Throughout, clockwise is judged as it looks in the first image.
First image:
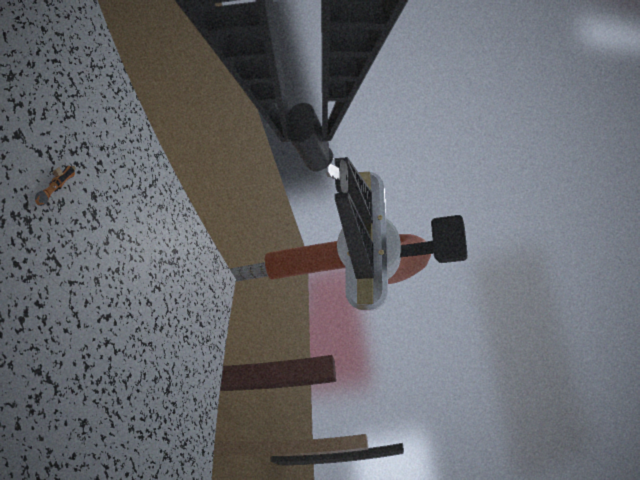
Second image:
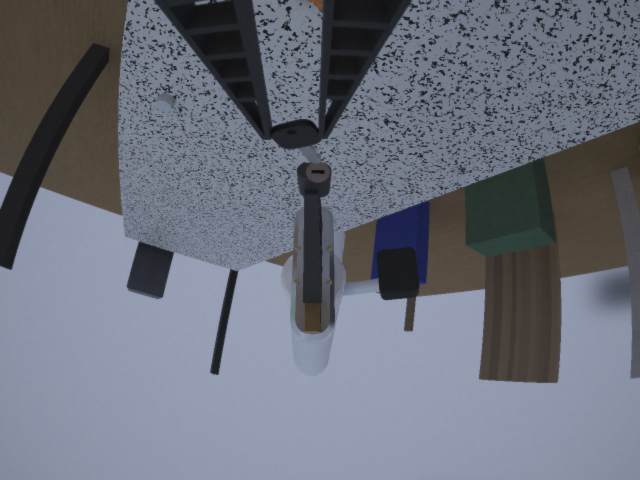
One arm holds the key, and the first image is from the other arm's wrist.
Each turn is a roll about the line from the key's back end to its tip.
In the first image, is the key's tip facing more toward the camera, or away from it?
toward
